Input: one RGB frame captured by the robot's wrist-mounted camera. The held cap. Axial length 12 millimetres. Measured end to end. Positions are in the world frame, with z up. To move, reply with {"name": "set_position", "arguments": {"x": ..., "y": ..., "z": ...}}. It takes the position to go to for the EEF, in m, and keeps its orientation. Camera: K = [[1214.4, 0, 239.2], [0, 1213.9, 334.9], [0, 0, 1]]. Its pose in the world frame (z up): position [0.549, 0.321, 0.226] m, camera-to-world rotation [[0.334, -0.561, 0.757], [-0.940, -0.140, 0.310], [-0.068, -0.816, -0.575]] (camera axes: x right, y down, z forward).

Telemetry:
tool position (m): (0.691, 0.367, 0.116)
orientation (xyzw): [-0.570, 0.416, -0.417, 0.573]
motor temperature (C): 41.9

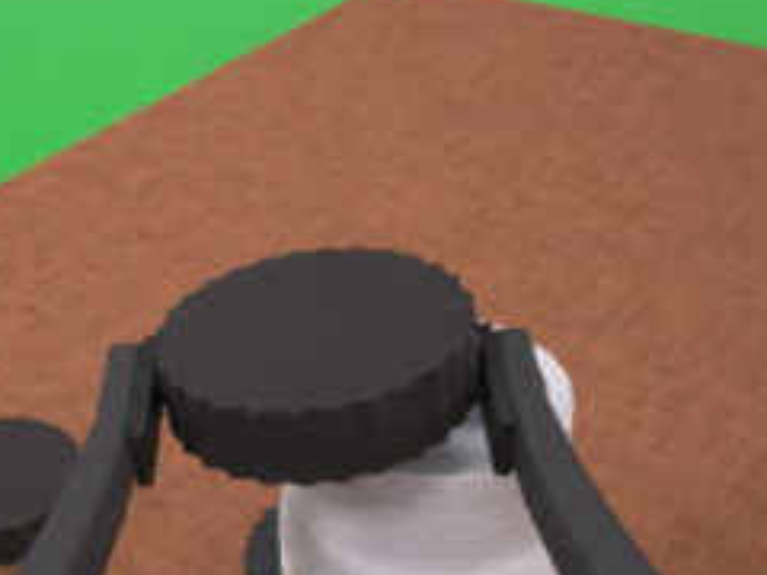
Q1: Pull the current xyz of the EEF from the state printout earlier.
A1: (0.691, 0.367, 0.116)
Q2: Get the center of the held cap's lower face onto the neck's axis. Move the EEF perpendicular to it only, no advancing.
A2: {"name": "set_position", "arguments": {"x": 0.700, "y": 0.352, "z": 0.116}}
